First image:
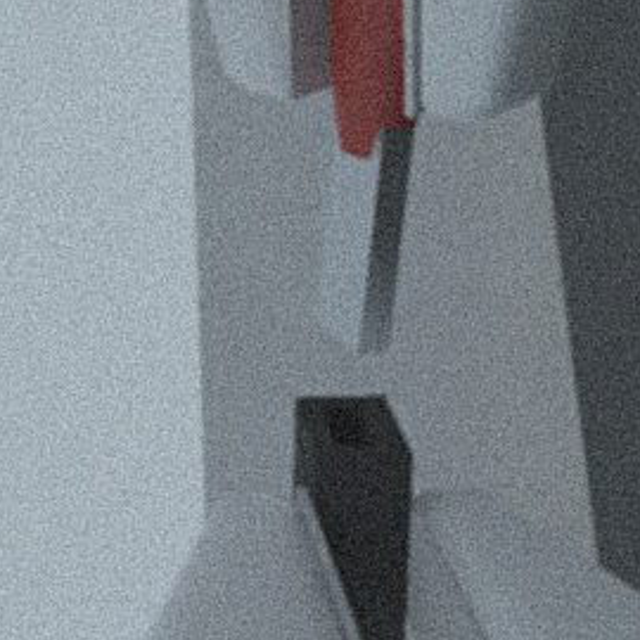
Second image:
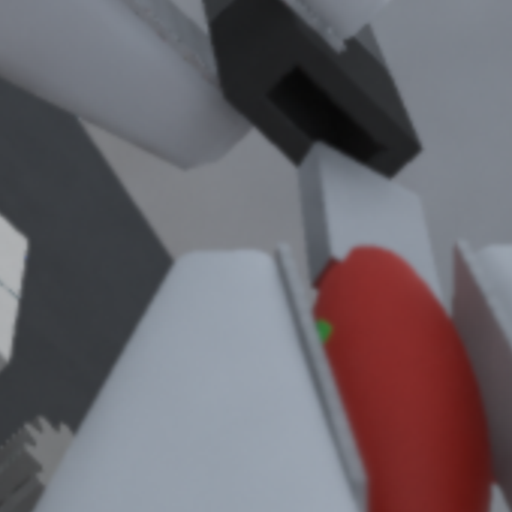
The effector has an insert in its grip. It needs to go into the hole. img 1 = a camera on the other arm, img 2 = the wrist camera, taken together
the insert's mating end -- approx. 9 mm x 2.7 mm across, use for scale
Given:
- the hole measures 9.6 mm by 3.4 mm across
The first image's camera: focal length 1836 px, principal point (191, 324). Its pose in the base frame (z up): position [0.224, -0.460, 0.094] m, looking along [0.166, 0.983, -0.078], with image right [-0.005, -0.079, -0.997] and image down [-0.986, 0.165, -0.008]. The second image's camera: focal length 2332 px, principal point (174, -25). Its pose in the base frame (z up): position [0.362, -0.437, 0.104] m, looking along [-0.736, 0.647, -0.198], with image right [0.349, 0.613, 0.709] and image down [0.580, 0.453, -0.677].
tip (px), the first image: (351, 336)
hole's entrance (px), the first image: (351, 424)
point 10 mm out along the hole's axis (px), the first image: (355, 309)
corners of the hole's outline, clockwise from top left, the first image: (323, 404), (363, 404), (381, 444), (339, 445)
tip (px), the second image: (357, 181)
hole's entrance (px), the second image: (323, 123)
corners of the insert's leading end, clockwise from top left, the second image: (318, 141), (415, 194), (397, 221), (299, 168)
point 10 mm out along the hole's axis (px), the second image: (339, 172)
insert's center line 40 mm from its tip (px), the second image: (408, 478)
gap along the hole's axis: 6.7 mm
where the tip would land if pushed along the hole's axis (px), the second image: (346, 148)
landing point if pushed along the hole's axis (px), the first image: (348, 413)
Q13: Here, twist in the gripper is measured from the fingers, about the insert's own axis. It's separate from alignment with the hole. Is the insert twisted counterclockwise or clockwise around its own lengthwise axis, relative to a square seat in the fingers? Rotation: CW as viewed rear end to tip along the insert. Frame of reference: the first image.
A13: clockwise
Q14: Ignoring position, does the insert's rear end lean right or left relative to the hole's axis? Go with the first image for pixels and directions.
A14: right
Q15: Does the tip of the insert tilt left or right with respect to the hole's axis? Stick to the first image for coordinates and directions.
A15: left
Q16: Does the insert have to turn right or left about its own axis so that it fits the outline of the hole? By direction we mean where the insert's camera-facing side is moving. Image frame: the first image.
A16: left
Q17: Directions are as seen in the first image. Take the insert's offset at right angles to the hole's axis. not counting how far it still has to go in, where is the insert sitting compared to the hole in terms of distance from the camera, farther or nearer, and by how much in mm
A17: farther, 2.7 mm
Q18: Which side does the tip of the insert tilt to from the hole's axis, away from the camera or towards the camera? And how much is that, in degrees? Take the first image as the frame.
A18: towards, 1°
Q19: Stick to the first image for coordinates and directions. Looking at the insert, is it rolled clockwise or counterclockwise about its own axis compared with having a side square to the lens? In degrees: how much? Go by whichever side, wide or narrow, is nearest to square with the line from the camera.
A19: counterclockwise, 25°
